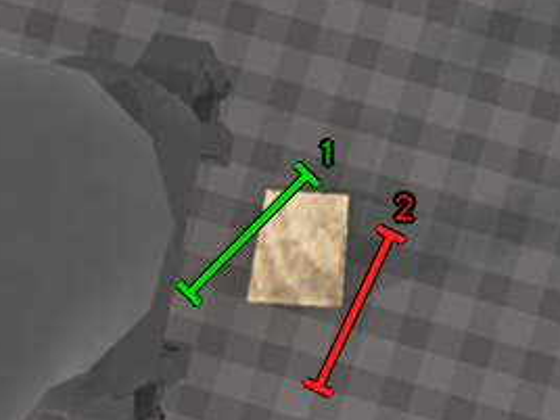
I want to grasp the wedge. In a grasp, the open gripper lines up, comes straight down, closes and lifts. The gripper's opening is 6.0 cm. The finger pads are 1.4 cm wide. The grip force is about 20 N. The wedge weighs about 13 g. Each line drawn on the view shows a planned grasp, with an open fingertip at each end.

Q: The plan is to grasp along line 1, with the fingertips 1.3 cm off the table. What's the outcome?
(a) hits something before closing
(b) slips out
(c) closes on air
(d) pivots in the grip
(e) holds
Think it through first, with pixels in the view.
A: Open fingertips: (189, 293) and (307, 174)
Way in: clear.
The fingers overlap it by 0.6 cm from their tips.
They meet a corner or a slope.
That's too steep for friction to hold.
Answer: b
